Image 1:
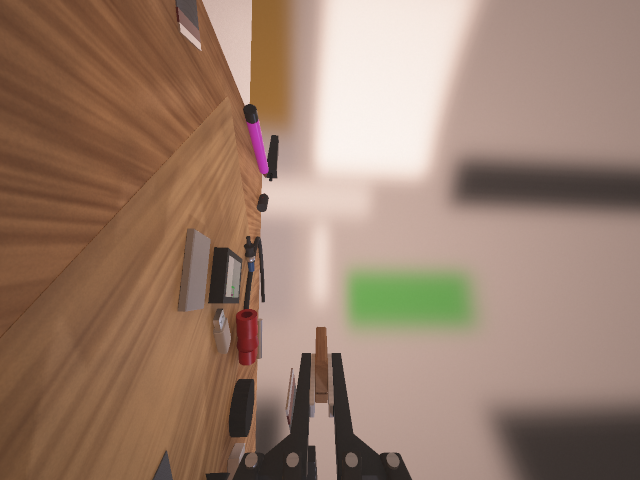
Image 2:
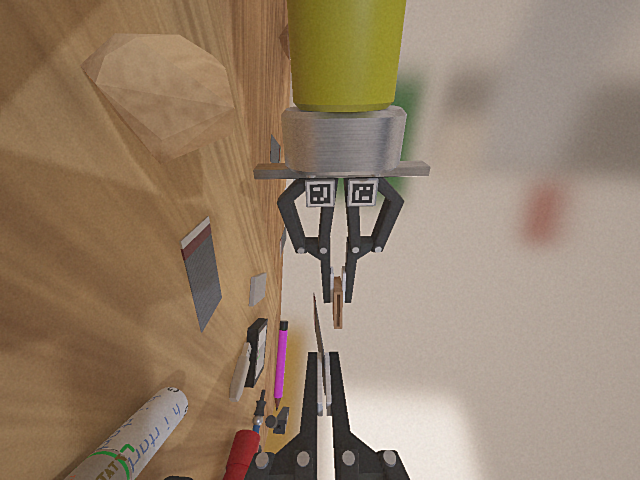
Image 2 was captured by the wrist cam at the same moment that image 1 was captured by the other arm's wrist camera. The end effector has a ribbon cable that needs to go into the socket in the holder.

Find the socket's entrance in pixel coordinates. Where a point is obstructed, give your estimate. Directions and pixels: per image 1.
x=321, y=378
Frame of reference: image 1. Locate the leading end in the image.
x=289, y=386
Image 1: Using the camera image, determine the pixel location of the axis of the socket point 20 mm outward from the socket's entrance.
x=321, y=407
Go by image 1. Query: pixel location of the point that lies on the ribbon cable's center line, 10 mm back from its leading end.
x=292, y=400
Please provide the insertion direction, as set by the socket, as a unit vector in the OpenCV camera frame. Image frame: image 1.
[0.00, -0.98, -0.21]
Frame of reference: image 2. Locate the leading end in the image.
x=314, y=307
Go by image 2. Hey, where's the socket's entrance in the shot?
x=338, y=311
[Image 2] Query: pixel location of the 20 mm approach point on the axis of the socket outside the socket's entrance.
x=340, y=330
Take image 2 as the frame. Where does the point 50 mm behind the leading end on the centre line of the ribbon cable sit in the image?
x=323, y=367
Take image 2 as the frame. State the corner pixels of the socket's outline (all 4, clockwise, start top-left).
x=336, y=294, x=340, y=294, x=339, y=326, x=336, y=326
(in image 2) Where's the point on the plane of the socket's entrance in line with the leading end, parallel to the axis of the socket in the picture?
x=314, y=306
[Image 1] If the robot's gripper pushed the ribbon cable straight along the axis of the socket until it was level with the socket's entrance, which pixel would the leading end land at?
x=289, y=384
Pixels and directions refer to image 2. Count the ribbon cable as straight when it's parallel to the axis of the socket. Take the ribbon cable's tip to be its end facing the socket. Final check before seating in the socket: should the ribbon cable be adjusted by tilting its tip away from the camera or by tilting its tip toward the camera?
It should be adjusted by tilting its tip 4° away from the camera.
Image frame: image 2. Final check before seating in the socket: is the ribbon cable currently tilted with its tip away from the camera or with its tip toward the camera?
It is tilted with its tip 4° toward the camera.
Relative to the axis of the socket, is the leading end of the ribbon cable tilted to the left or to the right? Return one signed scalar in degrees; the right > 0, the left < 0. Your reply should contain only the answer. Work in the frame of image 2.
-7
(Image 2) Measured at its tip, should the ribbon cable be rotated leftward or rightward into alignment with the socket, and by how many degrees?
Rightward, 7°
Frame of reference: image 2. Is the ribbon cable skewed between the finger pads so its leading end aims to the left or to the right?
Left
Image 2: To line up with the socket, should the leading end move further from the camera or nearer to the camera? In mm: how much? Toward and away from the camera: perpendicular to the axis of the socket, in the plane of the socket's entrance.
Further, 5.2 mm
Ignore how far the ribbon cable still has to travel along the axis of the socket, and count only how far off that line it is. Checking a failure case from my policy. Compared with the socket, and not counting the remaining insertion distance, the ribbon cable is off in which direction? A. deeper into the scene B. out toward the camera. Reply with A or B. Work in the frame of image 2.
B
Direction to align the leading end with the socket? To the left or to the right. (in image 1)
Right
